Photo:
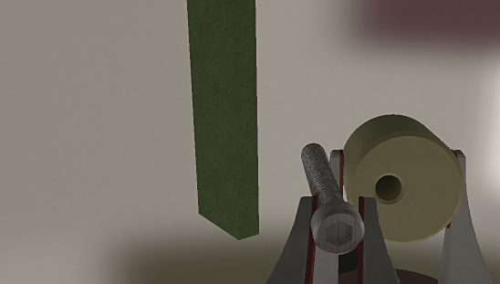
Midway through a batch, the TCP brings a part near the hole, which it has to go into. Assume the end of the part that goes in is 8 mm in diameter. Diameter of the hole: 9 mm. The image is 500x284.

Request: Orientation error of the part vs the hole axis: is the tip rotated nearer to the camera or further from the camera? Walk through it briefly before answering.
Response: If it were straight, the part would be seen about 13° from end-on
It's seen about 22° from end-on
Its tail end leans 22 - 13 = 9° further from the camera, so its tip points nearer to the camera
Answer: nearer
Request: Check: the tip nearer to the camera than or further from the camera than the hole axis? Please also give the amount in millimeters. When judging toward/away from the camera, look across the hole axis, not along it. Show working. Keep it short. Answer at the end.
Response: Tip at [313, 154], hole at [388, 188]
Gap along the axis ≈ 3.5 mm
Pushed straight in, it lands at [312, 151]
Its miss has a component of 58.3 px nearer to the camera
Scale that way ≈ 2.93 px/mm
Offset = 58.3 / 2.93 = 19.9 mm
Answer: nearer, 19.9 mm
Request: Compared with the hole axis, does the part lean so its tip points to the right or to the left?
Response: left
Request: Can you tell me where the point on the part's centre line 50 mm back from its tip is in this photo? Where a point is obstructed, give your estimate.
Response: [337, 227]
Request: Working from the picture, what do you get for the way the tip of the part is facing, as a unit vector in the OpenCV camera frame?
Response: [-0.18, -0.41, 0.90]
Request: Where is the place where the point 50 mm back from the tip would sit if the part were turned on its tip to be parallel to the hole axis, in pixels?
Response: [316, 201]
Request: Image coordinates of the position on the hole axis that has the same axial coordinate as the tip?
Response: [390, 191]
